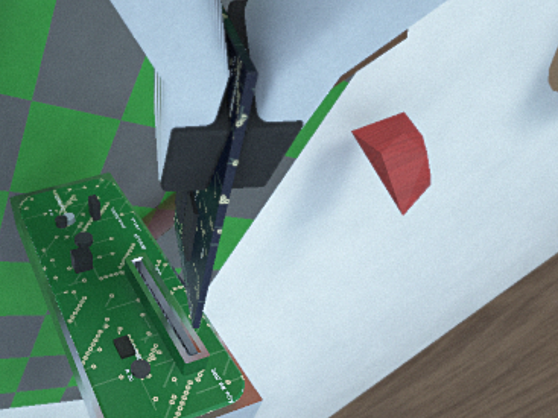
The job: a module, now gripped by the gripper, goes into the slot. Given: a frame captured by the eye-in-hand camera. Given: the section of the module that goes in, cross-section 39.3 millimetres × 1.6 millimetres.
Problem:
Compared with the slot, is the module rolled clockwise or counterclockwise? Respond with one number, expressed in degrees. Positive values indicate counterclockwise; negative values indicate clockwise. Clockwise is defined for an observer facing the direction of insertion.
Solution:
-19.6
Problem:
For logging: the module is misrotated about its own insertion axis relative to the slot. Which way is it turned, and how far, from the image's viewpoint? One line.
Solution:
clockwise 19.6 degrees
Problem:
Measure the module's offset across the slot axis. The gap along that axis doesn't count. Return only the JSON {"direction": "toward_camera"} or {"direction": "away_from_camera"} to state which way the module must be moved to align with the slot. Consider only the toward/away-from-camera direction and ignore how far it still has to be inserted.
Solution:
{"direction": "away_from_camera"}
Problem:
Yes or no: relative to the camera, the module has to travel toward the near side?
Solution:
No
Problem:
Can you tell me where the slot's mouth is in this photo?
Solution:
(163, 302)
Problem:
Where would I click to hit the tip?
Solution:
(185, 270)
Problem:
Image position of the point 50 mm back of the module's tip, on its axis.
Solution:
(216, 76)
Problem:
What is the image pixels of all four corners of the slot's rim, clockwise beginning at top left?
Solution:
(133, 260), (141, 258), (198, 351), (189, 354)
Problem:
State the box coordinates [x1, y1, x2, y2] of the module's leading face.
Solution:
[173, 222, 199, 328]
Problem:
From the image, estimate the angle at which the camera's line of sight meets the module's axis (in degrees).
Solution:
44.8°
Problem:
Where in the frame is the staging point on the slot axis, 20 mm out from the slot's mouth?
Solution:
(168, 255)
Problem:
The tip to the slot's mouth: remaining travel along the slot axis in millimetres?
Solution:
19.6 mm
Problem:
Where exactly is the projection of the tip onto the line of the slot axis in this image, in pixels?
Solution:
(168, 256)
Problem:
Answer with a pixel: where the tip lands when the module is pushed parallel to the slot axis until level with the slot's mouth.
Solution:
(177, 315)
